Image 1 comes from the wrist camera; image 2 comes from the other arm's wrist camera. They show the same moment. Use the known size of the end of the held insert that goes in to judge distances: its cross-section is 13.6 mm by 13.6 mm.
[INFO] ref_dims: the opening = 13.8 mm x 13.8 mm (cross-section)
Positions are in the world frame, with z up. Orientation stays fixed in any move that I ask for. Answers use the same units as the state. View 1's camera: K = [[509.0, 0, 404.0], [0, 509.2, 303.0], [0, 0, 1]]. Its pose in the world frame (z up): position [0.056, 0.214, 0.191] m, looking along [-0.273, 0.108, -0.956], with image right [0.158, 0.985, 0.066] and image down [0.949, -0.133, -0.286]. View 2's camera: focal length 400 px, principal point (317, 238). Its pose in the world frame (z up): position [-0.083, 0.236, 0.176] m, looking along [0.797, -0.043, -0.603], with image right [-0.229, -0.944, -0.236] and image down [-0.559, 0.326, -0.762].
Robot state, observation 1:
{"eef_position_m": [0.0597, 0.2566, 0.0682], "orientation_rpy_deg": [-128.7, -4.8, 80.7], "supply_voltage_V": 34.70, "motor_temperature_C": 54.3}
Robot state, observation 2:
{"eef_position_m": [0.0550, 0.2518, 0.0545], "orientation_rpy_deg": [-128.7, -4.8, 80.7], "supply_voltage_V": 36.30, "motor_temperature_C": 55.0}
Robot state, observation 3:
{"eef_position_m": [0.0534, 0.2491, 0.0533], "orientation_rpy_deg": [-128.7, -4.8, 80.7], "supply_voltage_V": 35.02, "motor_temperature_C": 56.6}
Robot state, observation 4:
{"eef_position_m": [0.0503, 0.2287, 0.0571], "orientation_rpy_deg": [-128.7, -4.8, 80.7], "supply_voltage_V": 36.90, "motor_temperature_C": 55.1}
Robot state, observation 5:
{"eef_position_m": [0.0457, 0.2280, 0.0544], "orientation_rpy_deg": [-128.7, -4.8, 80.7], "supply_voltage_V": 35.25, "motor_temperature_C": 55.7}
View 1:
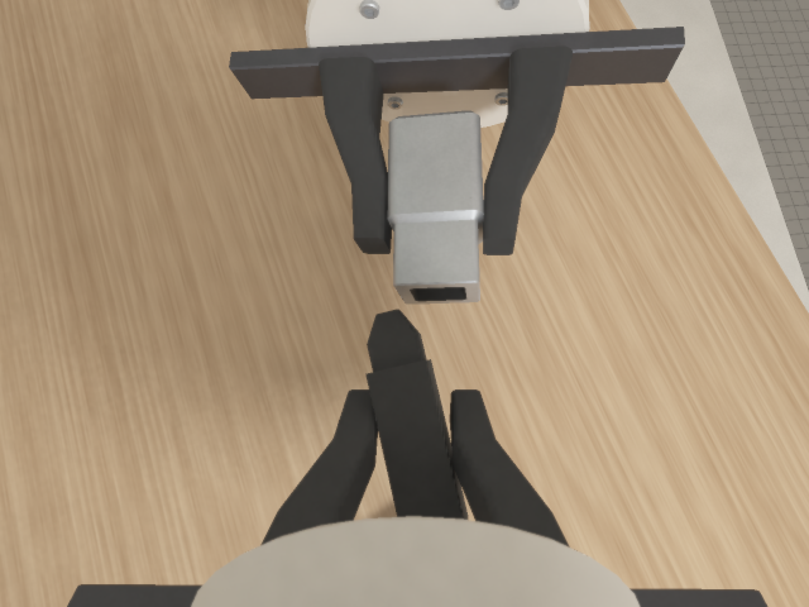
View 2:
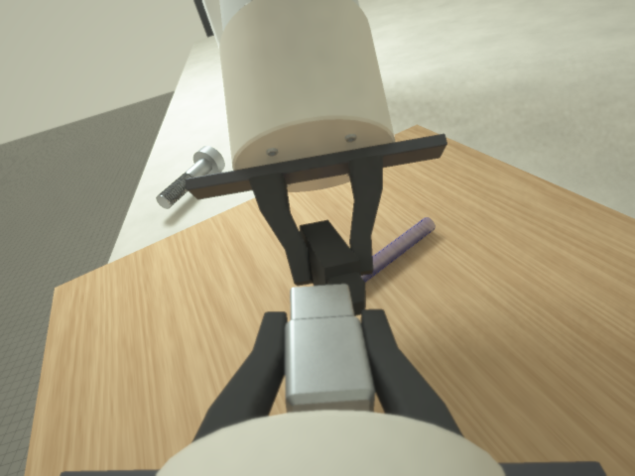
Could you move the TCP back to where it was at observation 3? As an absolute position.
[0.0534, 0.2491, 0.0533]
